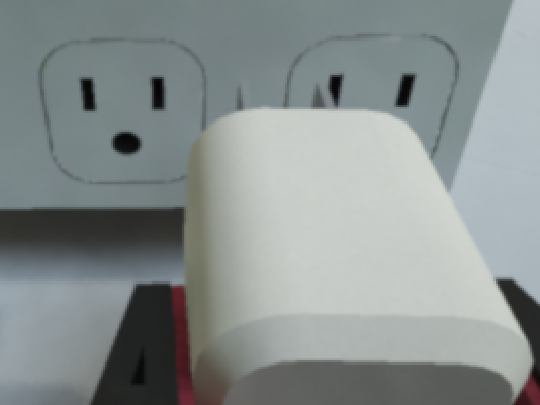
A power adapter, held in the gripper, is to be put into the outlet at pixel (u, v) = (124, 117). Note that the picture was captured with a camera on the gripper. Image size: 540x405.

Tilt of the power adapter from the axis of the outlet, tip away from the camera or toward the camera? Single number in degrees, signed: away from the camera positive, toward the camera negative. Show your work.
Tip at [275, 121]
50 mm back along its center line: [337, 388]
If it were straight, that would be at [339, 385]
The difference has a component of 2.9 px away from the camera
At about 5.44 px/mm, that's 2.9 / 5.44 = 0.5 mm
Its rear end leans asin(0.5 / 50) = 1° that way, so its tip points toward the camera
Answer: -1
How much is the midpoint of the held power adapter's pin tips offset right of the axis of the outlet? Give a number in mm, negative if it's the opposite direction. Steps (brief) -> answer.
Tip at [275, 121], outlet at [124, 117]
Gap along the axis ≈ 7.2 mm
Pushed straight in, it lands at [270, 99]
Its miss has a component of 146.6 px right
Scale that way ≈ 5.44 px/mm
Offset = 146.6 / 5.44 = 26.9 mm
Answer: 26.9
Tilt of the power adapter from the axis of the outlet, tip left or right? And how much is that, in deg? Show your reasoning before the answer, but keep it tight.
Tip at [275, 121]
50 mm back along its center line: [337, 388]
If it were straight, that would be at [339, 385]
The difference has a component of 1.1 px left
At about 9.5 px/mm, that's 1.1 / 9.5 = 0.1 mm
Its rear end leans asin(0.1 / 50) = 0° that way
Answer: 0°
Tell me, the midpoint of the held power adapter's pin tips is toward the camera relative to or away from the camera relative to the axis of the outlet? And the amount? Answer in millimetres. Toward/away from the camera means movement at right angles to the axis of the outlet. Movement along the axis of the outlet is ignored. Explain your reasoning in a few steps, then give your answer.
Tip at [275, 121], outlet at [124, 117]
Gap along the axis ≈ 7.2 mm
Pushed straight in, it lands at [270, 99]
Its miss has a component of 10.1 px toward the camera
Scale that way ≈ 4.56 px/mm
Offset = 10.1 / 4.56 = 2.2 mm
Answer: 2.2 mm toward
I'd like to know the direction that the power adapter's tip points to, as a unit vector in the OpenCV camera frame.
[0.02, -0.59, 0.80]
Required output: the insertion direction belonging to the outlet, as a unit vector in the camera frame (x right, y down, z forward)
[0.02, -0.58, 0.81]
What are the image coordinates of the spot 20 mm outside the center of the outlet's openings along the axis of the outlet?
[116, 187]
